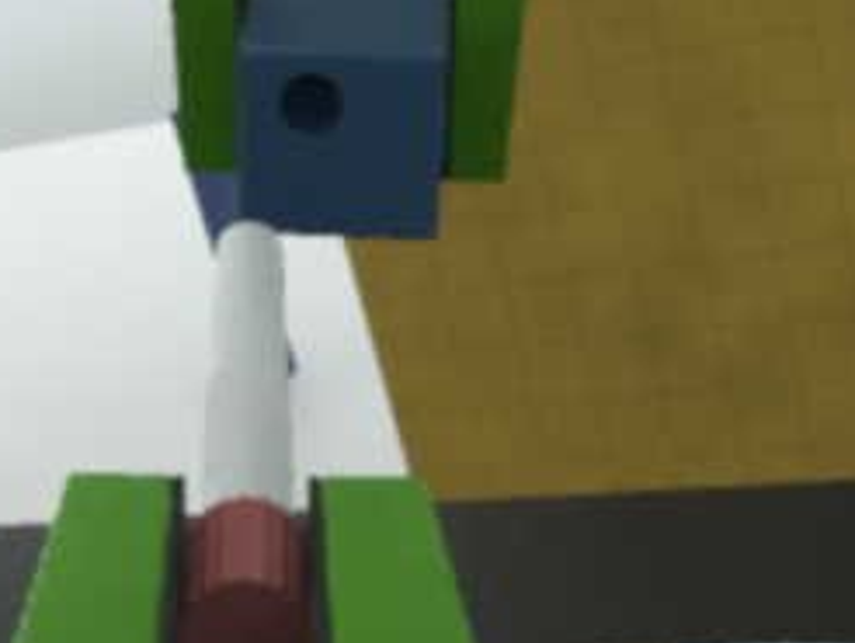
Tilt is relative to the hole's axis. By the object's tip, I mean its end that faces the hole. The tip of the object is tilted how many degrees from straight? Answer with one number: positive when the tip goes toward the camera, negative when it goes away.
-9.4°
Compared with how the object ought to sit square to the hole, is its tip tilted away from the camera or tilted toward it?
Away from the camera
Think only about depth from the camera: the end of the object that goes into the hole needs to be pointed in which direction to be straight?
Toward the camera
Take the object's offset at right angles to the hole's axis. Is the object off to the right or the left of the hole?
It's off to the left.
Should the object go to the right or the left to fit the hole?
It should go to the right.
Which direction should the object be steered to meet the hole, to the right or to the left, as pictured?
It should be steered to the right.
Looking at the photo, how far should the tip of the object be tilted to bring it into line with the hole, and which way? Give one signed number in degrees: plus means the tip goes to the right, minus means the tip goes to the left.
3.8°
